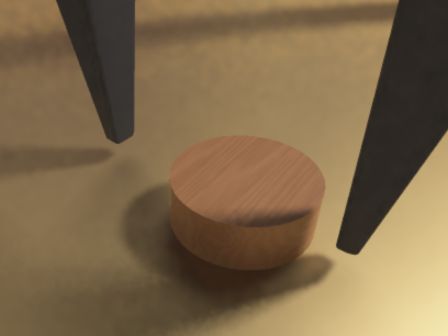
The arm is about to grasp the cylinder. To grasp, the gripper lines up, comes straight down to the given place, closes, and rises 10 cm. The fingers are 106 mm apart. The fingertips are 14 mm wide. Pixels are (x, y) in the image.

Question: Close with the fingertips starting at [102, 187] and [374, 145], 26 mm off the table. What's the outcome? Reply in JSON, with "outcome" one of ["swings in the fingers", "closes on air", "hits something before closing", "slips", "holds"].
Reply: {"outcome": "closes on air"}
